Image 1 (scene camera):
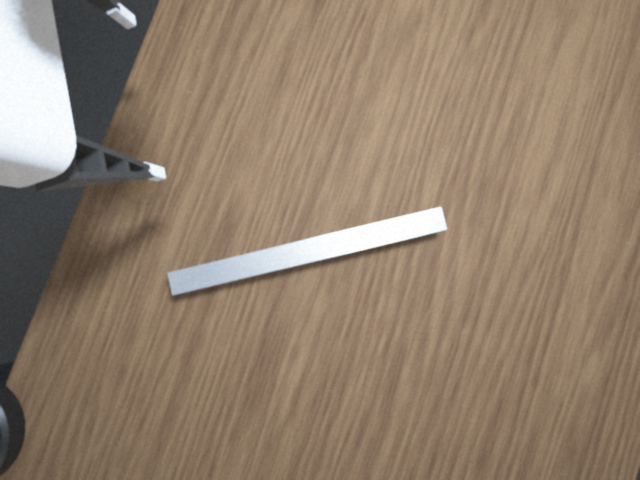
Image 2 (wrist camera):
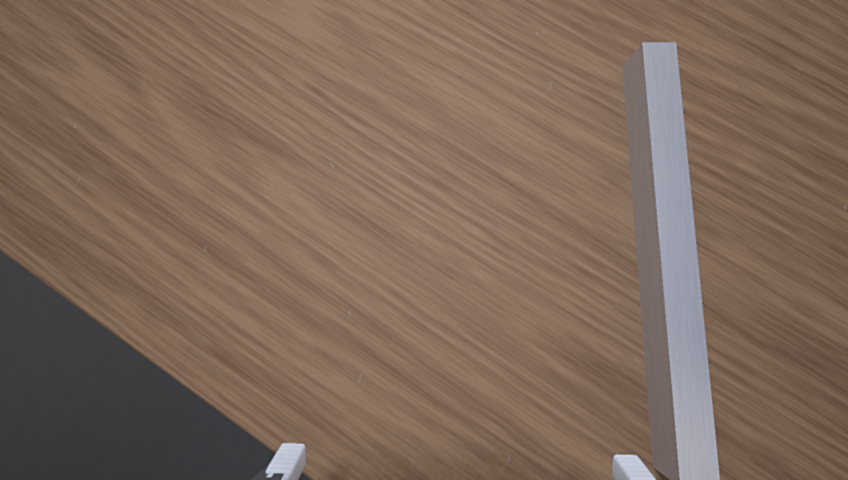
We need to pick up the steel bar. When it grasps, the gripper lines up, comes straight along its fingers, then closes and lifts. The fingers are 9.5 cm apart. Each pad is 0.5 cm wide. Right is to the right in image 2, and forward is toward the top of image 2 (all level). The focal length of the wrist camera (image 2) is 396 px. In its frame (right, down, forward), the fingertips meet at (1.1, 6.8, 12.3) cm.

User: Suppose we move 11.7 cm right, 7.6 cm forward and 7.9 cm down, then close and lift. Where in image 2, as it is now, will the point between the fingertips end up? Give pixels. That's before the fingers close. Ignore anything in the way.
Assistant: (666, 250)

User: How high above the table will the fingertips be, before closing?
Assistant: 1.2 cm

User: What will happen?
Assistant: It's held firmly, and lifts cleanly.
